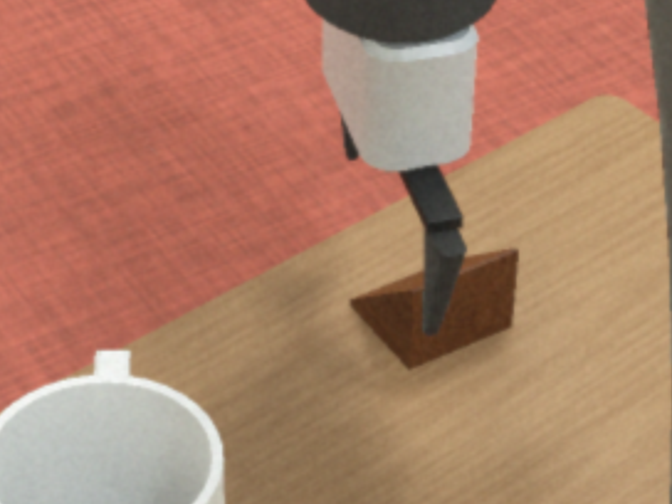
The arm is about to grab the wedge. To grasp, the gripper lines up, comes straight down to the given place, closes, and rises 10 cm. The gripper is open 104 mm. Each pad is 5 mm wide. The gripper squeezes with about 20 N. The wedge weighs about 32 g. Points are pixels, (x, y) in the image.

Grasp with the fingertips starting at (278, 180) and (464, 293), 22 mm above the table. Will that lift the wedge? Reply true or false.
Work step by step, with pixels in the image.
Way in: a finger hits the wedge at (474, 265).
Answer: false
